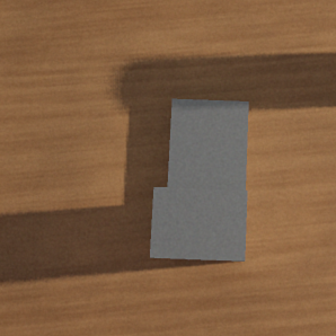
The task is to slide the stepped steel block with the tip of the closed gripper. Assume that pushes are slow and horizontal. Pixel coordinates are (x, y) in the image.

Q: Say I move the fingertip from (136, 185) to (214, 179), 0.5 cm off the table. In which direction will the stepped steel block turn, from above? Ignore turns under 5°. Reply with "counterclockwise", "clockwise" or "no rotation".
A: clockwise
